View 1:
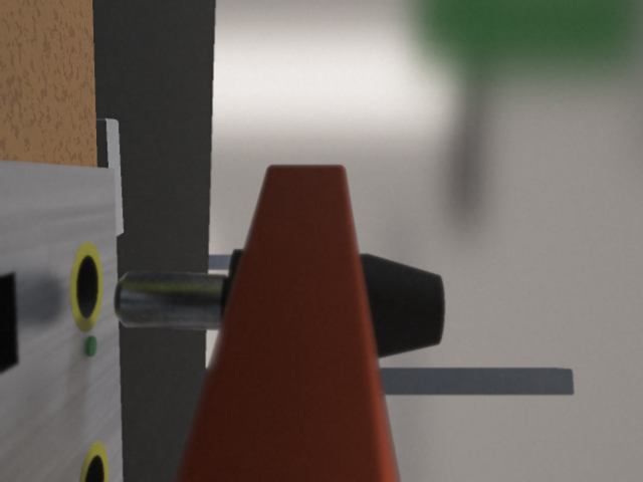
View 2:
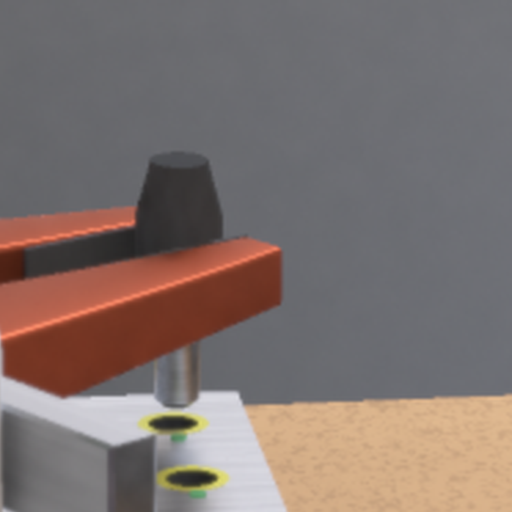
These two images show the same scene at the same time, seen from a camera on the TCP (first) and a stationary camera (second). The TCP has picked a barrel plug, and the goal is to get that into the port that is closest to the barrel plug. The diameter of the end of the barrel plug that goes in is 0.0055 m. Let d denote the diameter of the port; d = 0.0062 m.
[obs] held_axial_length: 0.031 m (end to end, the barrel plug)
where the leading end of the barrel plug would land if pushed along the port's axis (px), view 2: (176, 426)
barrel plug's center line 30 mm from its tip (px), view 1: (427, 309)
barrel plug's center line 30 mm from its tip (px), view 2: (179, 168)
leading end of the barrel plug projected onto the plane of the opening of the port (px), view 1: (88, 298)
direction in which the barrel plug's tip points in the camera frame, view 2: [-0.06, 0.95, 0.31]
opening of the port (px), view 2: (173, 423)
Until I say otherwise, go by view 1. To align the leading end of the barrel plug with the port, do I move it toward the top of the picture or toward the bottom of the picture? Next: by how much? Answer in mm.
up, 1 mm
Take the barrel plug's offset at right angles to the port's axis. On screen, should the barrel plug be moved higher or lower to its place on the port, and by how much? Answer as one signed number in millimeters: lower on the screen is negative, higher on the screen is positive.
+1 mm
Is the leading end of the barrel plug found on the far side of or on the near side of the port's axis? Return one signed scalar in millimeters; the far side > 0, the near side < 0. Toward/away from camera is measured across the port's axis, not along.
0
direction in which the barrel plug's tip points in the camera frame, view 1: [-1.00, -0.04, -0.01]
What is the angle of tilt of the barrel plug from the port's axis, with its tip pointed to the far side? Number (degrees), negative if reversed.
-0.6
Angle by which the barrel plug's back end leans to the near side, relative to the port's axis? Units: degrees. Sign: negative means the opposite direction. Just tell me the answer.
-0.6
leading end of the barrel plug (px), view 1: (120, 298)
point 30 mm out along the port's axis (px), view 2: (173, 188)
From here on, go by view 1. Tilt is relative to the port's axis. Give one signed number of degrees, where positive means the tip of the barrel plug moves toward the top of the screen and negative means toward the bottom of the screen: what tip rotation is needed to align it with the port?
-2.0
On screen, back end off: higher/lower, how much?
Lower, 2.0°
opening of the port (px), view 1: (87, 286)
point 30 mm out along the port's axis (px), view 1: (397, 286)
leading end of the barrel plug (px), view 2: (176, 403)
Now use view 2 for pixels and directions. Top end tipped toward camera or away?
toward
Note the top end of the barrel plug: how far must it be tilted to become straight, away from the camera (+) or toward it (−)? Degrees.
2.0°
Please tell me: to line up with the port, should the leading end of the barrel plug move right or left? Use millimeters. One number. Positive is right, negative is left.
0
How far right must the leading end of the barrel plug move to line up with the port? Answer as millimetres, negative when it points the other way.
0
